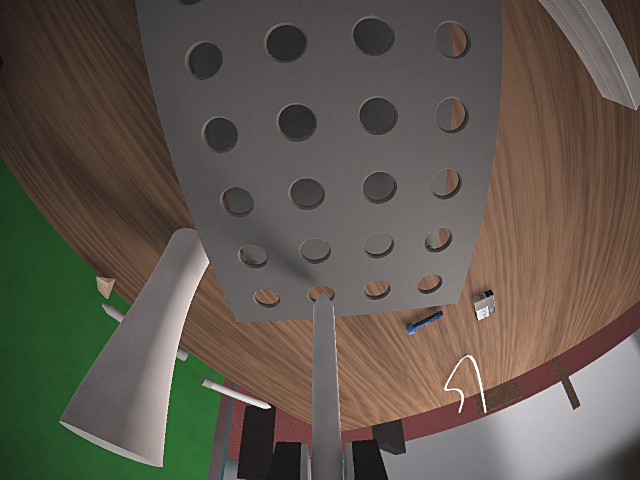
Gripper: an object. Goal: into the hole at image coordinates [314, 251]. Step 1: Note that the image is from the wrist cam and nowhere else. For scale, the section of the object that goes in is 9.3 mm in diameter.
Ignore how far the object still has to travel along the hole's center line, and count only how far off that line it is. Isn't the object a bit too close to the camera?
No

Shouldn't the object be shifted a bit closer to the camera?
Yes

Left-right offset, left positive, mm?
-3.4 mm

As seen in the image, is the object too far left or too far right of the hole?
Too far right

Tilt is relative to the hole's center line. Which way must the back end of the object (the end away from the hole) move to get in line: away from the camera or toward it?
Away from the camera
